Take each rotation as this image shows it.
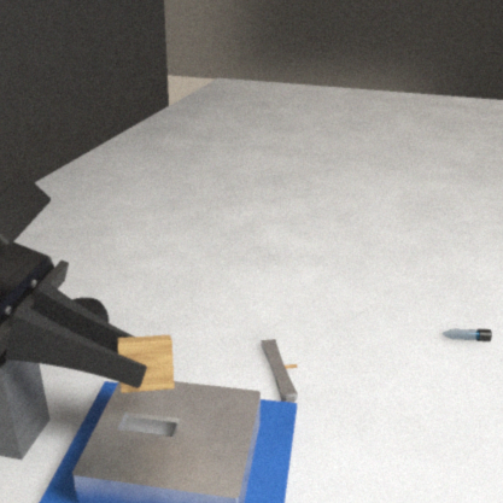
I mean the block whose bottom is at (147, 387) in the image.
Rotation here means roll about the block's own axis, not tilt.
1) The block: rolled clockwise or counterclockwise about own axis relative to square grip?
Counterclockwise

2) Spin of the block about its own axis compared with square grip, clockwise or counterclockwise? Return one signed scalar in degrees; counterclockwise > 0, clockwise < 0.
21

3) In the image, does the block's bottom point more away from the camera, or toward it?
Away
